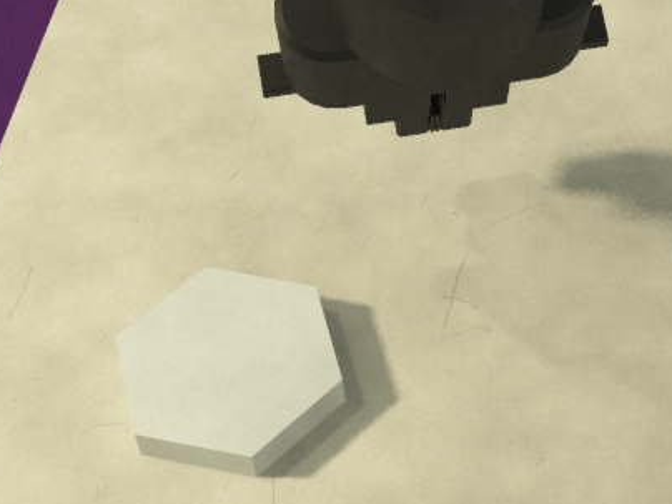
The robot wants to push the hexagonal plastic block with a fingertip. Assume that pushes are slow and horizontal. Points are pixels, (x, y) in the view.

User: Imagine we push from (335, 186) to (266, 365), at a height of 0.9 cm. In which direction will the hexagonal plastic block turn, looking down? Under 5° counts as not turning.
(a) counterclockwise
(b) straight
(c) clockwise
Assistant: c
